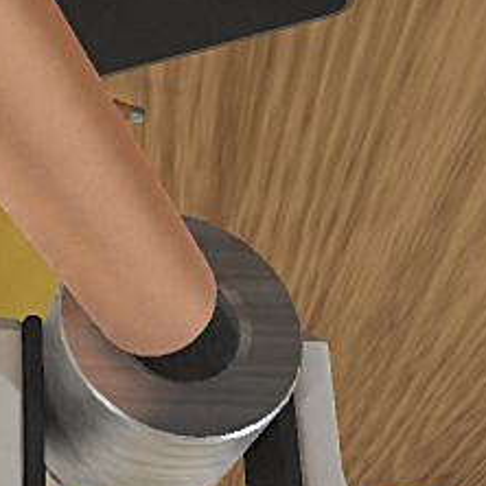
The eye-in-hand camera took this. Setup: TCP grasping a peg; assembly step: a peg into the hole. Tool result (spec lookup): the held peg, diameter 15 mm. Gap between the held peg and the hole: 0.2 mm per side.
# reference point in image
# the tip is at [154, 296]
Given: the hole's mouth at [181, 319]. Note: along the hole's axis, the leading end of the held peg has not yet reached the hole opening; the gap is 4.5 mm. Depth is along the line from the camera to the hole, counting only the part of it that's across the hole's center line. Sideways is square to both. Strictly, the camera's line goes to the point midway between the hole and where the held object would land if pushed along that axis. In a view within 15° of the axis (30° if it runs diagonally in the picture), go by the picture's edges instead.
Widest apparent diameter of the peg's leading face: 125 px
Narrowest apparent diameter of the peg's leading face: 113 px
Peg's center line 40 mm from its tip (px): [39, 129]
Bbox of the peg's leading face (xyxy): [94, 240, 216, 355]
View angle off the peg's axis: 28°
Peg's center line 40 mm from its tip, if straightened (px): [257, 103]
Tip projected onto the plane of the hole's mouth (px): [145, 313]

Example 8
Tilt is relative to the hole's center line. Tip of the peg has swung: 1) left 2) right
2

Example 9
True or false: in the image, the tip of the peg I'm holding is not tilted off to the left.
True

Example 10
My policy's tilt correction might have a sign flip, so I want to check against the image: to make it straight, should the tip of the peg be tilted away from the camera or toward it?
The tip should be tilted toward the camera.
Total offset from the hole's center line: 4.5 mm
